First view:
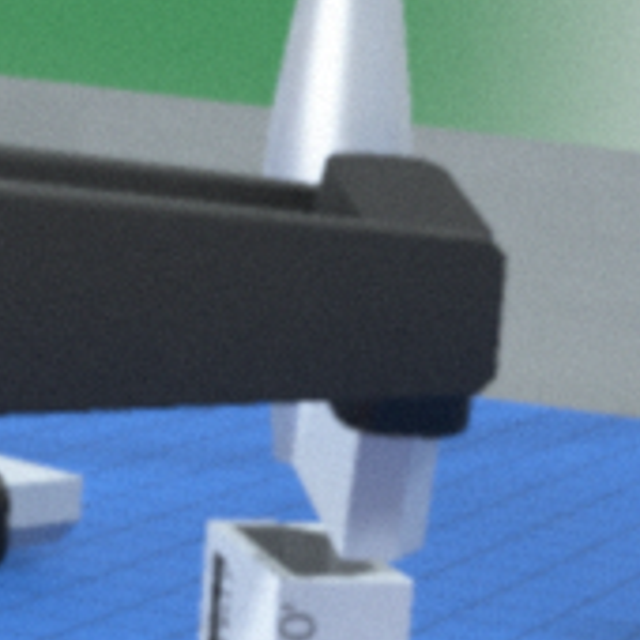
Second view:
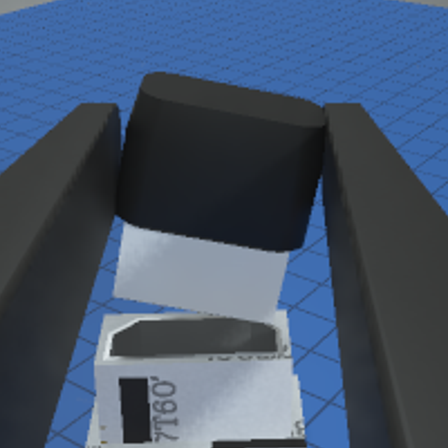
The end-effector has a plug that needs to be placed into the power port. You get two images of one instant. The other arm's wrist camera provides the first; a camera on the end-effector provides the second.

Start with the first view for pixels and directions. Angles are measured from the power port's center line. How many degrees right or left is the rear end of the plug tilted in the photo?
3.7° right.
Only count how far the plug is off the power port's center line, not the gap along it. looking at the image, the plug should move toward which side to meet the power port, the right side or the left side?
the left side
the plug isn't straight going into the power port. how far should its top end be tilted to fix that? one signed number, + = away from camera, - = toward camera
+11.0°
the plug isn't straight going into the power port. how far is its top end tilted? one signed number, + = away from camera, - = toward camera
-11.0°
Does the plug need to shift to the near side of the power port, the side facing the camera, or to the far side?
near
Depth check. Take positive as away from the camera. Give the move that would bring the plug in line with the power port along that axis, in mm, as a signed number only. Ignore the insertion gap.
-1.3
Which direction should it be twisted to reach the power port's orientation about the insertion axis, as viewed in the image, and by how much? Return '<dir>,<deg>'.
counterclockwise,2.7
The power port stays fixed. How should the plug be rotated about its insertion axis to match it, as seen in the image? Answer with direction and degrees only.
counterclockwise 2.7 degrees
